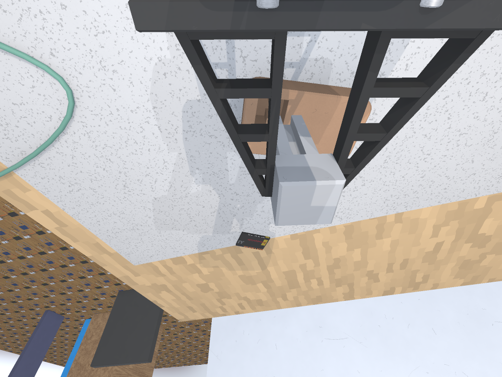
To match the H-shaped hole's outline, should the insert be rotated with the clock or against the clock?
with
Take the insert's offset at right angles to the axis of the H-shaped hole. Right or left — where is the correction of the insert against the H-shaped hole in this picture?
Left
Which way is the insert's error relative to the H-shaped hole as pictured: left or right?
Right
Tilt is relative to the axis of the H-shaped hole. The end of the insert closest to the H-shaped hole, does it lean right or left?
It leans left.
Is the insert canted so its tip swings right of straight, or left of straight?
Left
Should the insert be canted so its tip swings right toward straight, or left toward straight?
Right
